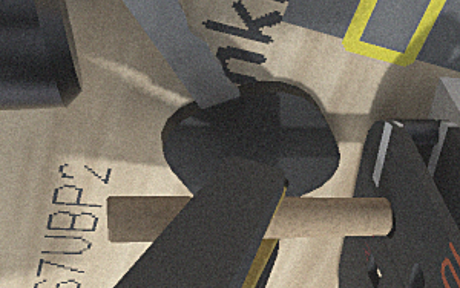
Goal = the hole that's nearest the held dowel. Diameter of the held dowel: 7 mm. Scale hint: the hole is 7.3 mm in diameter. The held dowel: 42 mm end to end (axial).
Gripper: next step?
Swing the held dowel's tail end 4.3° down in the image, pivoting on its tip. Shift the held dowel 0.6 mm down in the image and 0.6 mm away from the camera. Then slide it straight in.
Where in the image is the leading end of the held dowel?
(387, 216)
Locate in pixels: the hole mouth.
(388, 219)
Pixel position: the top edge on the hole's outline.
(386, 199)
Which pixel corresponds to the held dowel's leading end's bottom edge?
(387, 232)
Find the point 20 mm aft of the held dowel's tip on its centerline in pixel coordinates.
(268, 217)
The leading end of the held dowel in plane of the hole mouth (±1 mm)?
Yes
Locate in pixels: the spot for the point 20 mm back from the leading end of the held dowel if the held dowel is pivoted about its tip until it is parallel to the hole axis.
(269, 226)
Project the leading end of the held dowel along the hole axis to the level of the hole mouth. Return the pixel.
(389, 216)
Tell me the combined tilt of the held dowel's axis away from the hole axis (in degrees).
4.3
